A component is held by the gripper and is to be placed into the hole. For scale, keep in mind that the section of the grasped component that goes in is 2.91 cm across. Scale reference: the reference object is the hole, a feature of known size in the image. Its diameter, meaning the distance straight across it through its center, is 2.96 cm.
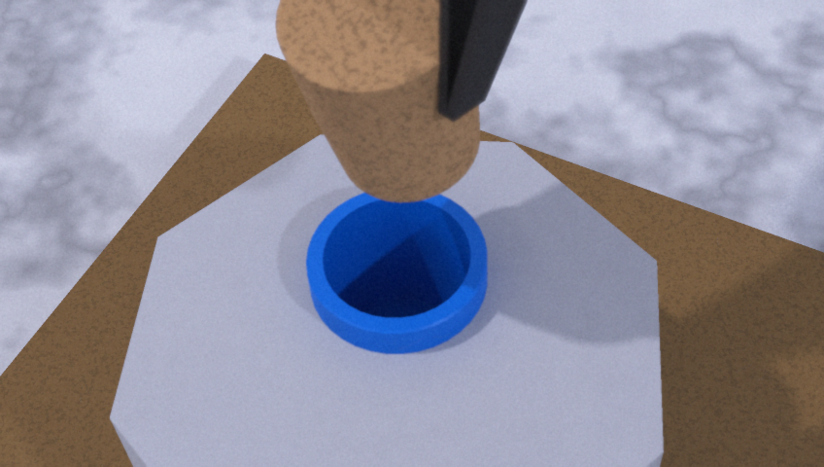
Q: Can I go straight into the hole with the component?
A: No. Swing the component's tail end 7° right and 8° farther from the camera, pivoting on its leading end. Move the component 4 mm left and 4 mm closer to the camera. Then guide it straight in.
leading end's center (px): (409,140)
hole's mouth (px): (396,255)
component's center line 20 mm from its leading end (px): (390,75)
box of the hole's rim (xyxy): [323, 198, 470, 317]
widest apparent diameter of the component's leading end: 143 px
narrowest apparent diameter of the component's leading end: 117 px
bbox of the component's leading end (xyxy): [339, 82, 480, 202]
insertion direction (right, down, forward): [0.04, 0.60, 0.80]
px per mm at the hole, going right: 5.0
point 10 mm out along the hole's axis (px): (393,225)
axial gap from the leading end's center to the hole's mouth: 30 mm
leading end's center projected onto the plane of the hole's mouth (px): (415,238)
